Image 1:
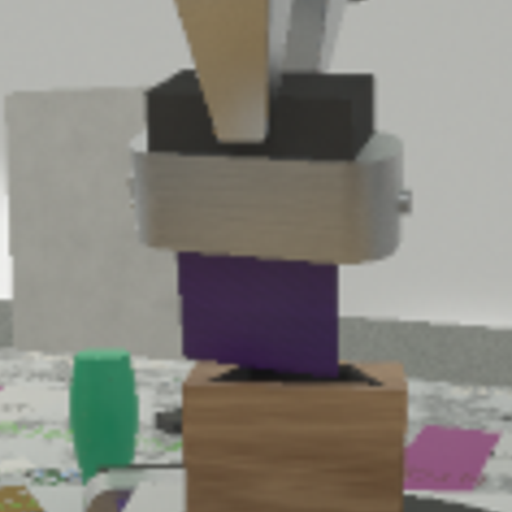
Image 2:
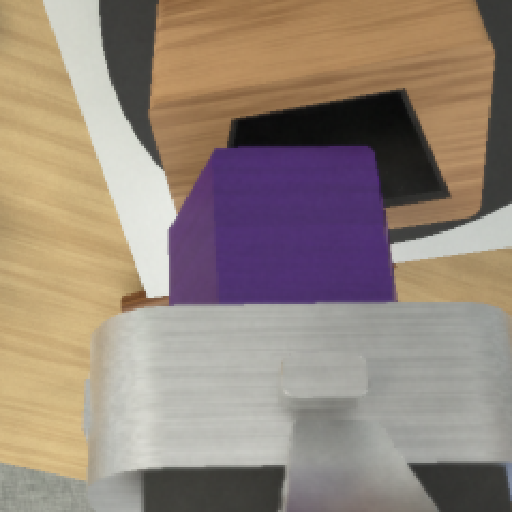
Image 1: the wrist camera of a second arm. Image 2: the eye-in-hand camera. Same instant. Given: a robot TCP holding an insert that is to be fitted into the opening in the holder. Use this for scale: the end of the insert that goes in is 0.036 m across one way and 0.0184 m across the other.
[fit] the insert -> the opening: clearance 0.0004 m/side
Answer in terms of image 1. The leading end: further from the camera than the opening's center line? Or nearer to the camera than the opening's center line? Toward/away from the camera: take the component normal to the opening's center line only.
further
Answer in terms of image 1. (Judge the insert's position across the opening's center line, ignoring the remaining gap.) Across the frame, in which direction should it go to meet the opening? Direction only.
right
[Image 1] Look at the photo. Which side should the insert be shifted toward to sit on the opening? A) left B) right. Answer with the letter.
B
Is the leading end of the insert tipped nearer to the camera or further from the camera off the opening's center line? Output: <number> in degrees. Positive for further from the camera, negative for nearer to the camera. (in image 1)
15
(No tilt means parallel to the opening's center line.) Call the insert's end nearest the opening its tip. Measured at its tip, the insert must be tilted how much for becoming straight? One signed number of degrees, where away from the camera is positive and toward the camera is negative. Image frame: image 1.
-15°
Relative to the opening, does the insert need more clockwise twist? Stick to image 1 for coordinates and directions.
No.
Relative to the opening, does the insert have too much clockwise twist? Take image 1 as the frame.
Yes.
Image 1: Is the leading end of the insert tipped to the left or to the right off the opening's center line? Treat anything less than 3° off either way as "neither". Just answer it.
neither
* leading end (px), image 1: [271, 351]
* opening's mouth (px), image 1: [297, 373]
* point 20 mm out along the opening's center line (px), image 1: [298, 286]
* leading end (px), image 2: [284, 185]
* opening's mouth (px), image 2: [322, 163]
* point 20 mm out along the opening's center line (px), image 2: [333, 250]
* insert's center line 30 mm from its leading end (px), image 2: [298, 361]
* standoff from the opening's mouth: 4.8 mm
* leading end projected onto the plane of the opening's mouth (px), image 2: [283, 166]
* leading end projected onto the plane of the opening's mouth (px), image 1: [271, 371]
